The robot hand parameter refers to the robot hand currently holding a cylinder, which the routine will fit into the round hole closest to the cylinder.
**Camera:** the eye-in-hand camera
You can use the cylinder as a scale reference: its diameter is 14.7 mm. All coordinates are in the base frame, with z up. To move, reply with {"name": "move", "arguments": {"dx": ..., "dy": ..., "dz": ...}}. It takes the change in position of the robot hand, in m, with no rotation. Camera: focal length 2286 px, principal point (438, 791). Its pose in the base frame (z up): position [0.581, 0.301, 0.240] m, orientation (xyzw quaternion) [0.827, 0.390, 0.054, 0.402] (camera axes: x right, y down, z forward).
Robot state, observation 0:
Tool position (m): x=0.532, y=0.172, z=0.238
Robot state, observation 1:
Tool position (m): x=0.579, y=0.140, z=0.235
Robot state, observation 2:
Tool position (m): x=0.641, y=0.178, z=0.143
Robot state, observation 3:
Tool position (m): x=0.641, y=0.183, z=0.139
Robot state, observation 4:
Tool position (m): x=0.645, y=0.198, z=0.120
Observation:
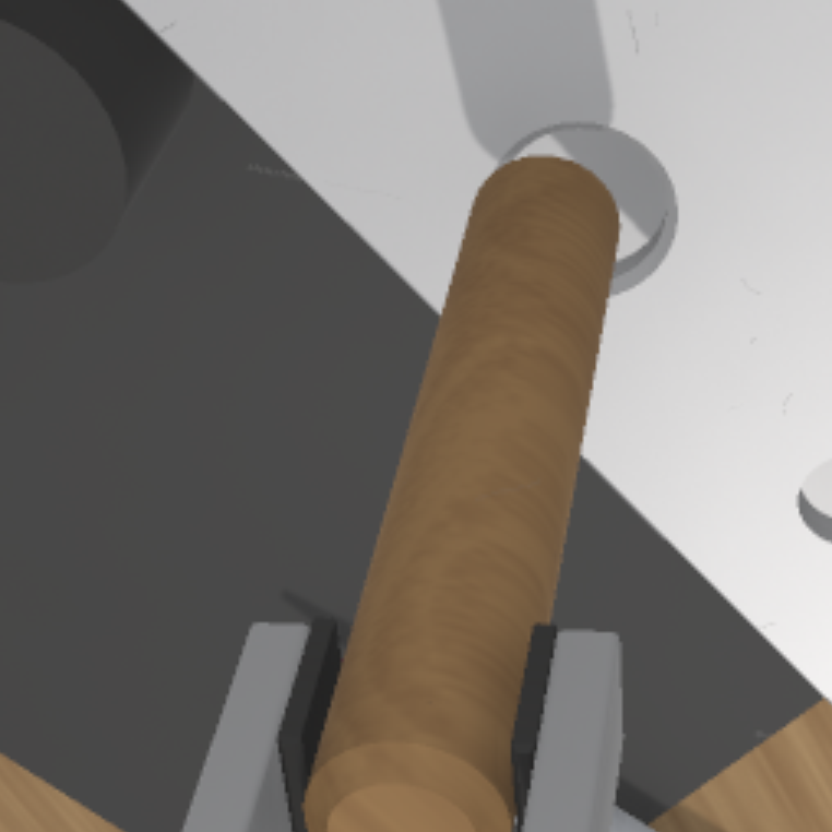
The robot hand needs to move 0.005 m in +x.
{"name": "move", "arguments": {"dx": 0.005, "dy": 0.000, "dz": 0.000}}
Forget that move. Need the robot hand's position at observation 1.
x=0.579, y=0.140, z=0.235
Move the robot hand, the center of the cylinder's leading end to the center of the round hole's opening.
{"name": "move", "arguments": {"dx": 0.004, "dy": -0.001, "dz": -0.007}}
